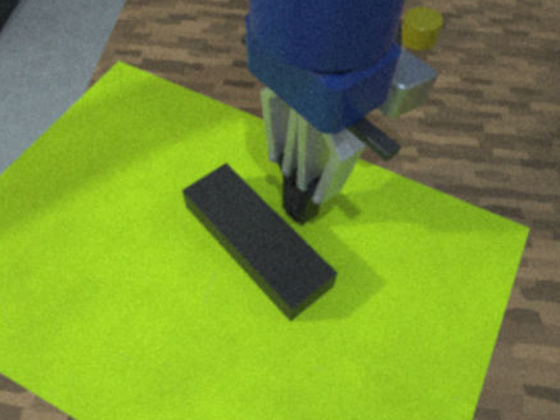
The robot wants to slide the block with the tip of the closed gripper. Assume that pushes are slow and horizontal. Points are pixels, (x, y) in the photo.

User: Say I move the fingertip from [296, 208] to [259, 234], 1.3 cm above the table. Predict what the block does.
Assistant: It slides along with almost no turn.

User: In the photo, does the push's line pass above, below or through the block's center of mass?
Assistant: Through it

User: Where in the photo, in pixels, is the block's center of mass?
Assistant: [256, 237]
